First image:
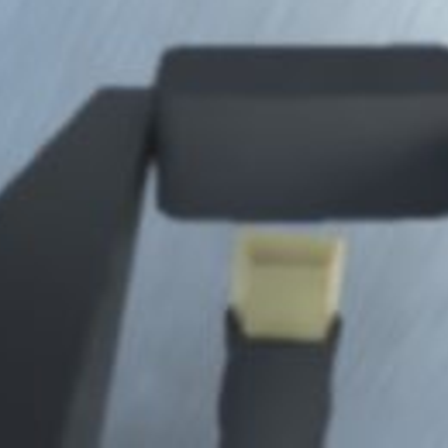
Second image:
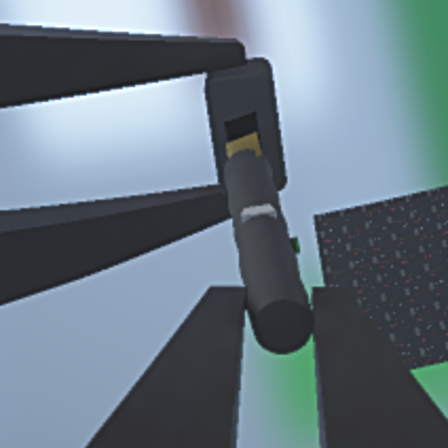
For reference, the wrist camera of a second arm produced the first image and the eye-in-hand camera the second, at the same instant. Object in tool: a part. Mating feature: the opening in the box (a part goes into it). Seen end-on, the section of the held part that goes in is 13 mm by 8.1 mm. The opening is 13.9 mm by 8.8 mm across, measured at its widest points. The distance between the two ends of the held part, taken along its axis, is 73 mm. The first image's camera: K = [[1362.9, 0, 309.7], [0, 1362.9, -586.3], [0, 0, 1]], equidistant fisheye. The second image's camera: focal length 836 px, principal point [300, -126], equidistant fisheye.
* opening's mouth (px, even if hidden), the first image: [312, 196]
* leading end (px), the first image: [290, 250]
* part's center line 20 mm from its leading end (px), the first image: [277, 379]
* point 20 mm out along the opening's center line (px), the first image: [312, 337]
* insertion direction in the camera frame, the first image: [0.00, -0.99, 0.14]
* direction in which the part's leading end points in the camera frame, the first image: [0.08, -0.99, 0.07]
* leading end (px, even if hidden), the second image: [243, 156]
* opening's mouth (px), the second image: [243, 137]
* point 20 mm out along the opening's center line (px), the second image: [243, 166]
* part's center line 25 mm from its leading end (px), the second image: [254, 203]
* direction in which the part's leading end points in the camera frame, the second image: [-0.16, -0.12, 0.98]
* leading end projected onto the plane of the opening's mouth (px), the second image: [243, 146]
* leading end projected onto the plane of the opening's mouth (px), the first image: [290, 196]

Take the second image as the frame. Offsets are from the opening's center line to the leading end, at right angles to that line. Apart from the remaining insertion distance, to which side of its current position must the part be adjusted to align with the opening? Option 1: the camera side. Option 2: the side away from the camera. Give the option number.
1

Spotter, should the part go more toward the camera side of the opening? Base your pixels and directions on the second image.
Yes

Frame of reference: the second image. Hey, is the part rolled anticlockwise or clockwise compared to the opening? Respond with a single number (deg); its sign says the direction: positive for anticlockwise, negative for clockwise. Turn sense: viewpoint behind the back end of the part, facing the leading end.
1

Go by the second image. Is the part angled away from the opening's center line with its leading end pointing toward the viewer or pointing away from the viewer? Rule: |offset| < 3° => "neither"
toward

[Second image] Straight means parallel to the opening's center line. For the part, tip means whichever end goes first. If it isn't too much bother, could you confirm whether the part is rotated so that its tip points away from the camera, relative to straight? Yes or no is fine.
No

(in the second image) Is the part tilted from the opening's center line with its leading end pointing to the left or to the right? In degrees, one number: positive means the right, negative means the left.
-5

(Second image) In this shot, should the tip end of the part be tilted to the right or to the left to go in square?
It should be tilted to the right.
